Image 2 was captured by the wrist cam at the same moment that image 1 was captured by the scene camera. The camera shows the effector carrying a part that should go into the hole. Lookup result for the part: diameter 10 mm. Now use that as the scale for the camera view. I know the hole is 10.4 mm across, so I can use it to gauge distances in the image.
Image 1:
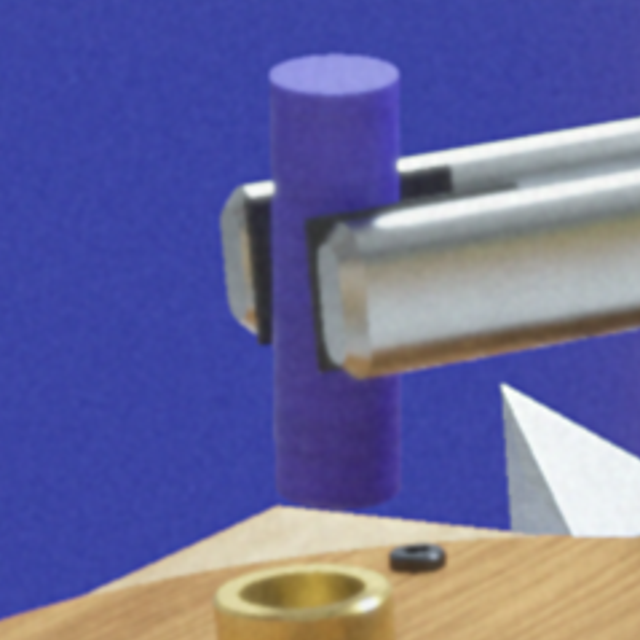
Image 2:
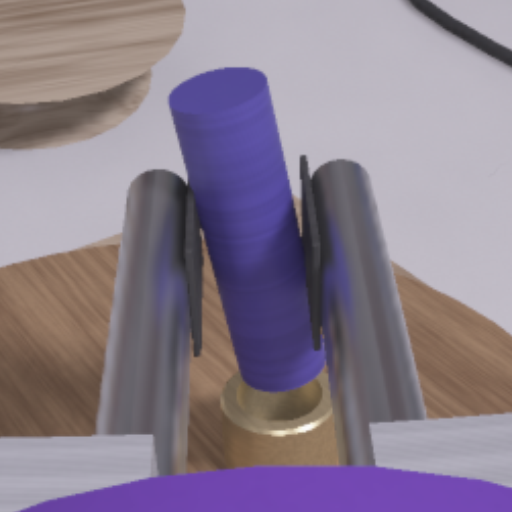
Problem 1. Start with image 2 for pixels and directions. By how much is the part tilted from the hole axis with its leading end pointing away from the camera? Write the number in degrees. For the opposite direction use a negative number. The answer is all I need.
1
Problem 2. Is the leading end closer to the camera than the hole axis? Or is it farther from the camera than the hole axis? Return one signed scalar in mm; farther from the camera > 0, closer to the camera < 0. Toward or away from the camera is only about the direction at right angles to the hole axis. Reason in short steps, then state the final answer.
Image 2: leading end at (282, 363), hole at (279, 393)
Image 1: leading end at (338, 485), hole at (301, 589)
Let g be the gap along the axis, d the offset away from image 2's camera, and s the offset to the right in image 2
s ≈ 0.5 mm
In image 2 it looks 3.4 mm out along the axis: 0.78 g + 0.63 d = 3.4
In image 1 it looks 3.7 mm across the axis (right is positive): -0.93 d - 0.36 s = 3.7
Solving: g = 7.7 mm, d = -4.2 mm
Answer: -4.2
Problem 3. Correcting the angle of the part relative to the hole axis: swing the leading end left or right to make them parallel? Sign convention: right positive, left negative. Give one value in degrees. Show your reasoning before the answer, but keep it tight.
Leading end at (282, 363)
30 mm back along its center line: (227, 131)
If it were straight, that would be at (273, 123)
The difference has a component of 46.6 px left
At about 10.01 px/mm, that's 46.6 / 10.01 = 4.7 mm
Its tail end leans asin(4.7 / 30) = 9° that way, so its leading end points right
Answer: -9
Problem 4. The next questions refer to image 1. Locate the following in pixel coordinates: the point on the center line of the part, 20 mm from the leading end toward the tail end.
(335, 252)
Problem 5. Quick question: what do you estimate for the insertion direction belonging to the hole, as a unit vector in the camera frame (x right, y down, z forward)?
[0.12, 0.98, 0.15]
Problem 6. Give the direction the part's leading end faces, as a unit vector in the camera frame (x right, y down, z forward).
[0.06, 0.95, 0.30]
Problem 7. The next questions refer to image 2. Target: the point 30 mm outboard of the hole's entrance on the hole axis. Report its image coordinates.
(271, 173)
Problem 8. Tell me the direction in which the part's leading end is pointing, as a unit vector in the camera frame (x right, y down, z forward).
[0.23, 0.85, 0.48]
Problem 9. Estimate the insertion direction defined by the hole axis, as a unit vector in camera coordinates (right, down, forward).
[0.07, 0.88, 0.48]
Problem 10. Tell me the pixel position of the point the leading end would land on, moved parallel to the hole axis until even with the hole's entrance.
(284, 415)
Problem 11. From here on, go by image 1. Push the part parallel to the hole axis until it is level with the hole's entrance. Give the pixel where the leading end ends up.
(346, 579)
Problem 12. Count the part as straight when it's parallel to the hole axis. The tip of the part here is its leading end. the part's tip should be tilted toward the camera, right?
yes
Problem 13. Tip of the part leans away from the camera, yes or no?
Yes
